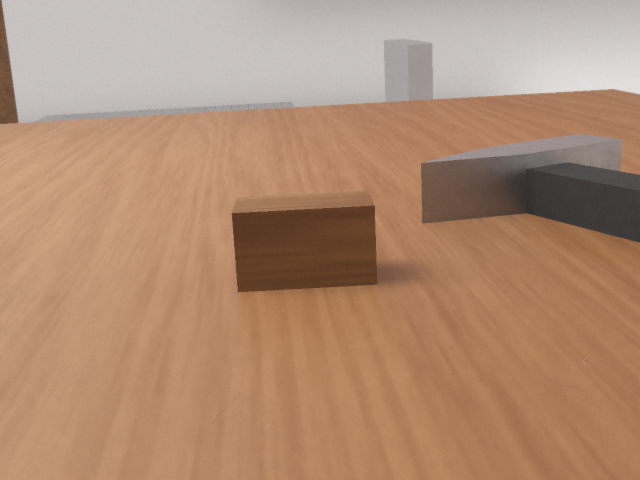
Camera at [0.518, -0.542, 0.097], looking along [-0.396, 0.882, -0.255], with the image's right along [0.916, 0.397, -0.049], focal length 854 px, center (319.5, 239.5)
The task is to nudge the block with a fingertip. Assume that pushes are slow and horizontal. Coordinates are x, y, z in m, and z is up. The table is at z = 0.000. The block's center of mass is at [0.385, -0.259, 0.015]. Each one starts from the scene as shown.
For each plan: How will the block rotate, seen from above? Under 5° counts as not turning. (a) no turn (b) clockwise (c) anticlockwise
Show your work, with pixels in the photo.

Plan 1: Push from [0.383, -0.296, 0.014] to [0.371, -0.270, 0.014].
Center of mass: [305, 239]
Path: [254, 268] to [257, 246]
Looking along the push, its line passes 0.018 m left of the center of mass.
Pushing on the left turns it clockwise.
Answer: b

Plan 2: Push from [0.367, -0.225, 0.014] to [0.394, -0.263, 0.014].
Center of mass: [305, 239]
Path: [299, 218] to [323, 246]
Looking along the push, its line passes 0.005 m left of the center of mass.
Pushing on the left turns it clockwise.
Answer: b

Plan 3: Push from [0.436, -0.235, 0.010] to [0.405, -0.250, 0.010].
Center of mass: [305, 239]
Path: [451, 243] to [363, 248]
The line of the push goes through the center of mass.
That leaves almost no lever to turn it.
Answer: a

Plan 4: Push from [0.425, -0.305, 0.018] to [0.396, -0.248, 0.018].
Center of mass: [305, 239]
Path: [361, 273] to [342, 225]
Looking along the push, its line passes 0.015 m right of the center of mass.
Pushing on the right turns it counterclockwise.
Answer: c

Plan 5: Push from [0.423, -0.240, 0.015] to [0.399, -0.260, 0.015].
Center of mass: [305, 239]
Path: [416, 231] to [336, 241]
Looking along the push, its line passes 0.009 m left of the center of mass.
Pushing on the left turns it clockwise.
Answer: b

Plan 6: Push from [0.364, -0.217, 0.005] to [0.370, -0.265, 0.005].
Center of mass: [305, 239]
Path: [300, 234] to [264, 265]
Looking along the push, its line passes 0.015 m right of the center of mass.
Pushing on the right turns it counterclockwise.
Answer: c
